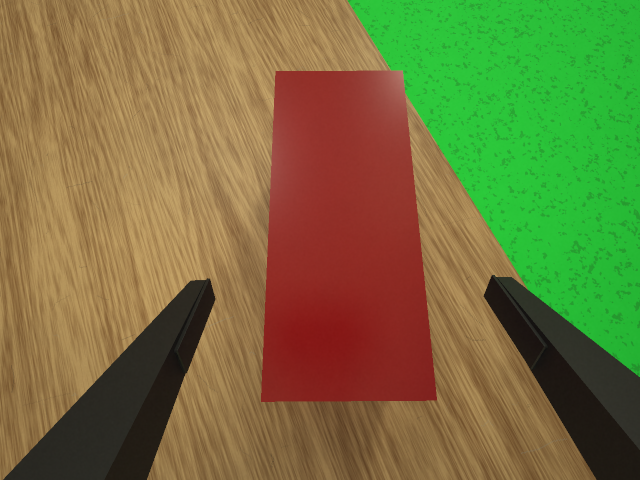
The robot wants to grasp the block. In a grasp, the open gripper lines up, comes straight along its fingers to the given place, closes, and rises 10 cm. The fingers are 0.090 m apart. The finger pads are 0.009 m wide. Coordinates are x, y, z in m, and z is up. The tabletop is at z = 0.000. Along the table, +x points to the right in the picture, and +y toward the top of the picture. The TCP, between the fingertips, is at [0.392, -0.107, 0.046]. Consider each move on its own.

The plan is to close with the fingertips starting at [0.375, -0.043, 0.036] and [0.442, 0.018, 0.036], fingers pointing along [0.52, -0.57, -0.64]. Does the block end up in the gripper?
No

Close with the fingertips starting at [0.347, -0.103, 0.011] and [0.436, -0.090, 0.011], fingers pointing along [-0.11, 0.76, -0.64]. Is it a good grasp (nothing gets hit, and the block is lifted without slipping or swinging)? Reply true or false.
true

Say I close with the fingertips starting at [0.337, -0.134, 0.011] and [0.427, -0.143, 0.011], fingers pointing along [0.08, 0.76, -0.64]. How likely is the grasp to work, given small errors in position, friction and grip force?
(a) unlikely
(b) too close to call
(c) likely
b

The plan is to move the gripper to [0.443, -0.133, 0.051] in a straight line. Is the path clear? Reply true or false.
false

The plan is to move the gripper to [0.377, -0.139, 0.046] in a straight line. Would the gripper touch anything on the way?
No

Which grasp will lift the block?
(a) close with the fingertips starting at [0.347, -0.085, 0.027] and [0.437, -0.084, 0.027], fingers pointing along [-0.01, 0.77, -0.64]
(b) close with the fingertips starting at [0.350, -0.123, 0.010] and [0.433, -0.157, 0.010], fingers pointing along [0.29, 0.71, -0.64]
(a)

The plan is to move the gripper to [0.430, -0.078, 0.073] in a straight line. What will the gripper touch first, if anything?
Nothing

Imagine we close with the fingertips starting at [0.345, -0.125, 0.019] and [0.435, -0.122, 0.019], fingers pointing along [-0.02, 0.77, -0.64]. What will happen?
It's held firmly, and lifts cleanly.

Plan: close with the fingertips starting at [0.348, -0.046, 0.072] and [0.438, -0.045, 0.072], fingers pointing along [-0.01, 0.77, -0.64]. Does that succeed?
No.

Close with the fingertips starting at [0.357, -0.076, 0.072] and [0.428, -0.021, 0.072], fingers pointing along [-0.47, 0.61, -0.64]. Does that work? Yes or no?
No

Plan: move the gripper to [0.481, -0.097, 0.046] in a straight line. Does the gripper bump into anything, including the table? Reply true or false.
true

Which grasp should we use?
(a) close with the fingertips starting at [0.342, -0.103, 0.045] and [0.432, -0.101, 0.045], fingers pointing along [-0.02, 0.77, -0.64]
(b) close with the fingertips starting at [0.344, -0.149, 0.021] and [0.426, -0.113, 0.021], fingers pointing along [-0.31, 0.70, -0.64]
(a)

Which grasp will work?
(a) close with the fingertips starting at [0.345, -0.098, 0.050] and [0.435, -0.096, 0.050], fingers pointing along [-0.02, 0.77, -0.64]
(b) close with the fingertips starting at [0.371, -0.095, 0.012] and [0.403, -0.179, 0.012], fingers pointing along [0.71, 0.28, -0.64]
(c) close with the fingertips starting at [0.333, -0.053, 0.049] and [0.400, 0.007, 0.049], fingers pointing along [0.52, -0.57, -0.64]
(a)

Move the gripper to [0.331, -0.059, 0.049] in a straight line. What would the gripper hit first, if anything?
The block

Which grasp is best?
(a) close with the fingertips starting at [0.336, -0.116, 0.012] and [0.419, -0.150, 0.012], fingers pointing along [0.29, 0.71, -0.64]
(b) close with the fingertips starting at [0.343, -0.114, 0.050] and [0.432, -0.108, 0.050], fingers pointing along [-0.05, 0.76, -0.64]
(b)
